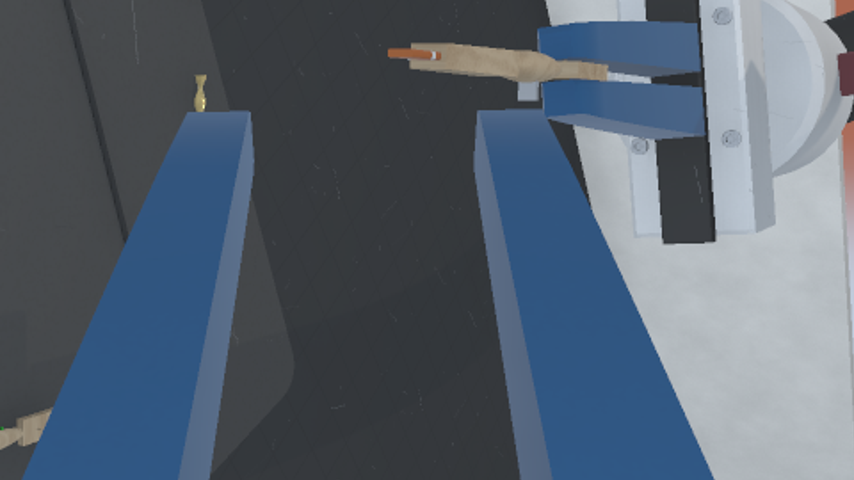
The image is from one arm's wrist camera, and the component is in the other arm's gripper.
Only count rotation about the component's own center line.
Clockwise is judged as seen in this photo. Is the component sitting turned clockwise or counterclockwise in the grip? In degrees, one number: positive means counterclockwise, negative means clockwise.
-7.6

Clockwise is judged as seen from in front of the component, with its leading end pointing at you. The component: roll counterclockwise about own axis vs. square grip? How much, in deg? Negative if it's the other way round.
-7.6

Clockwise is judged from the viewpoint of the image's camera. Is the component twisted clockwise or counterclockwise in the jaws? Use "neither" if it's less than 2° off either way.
Clockwise
